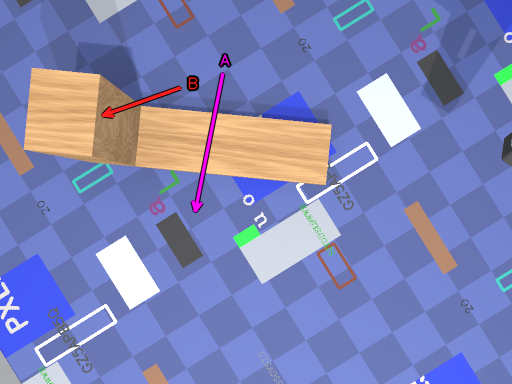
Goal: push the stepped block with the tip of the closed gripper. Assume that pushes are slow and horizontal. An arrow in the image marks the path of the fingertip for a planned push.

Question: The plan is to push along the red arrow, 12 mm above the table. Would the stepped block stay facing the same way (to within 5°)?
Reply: No.
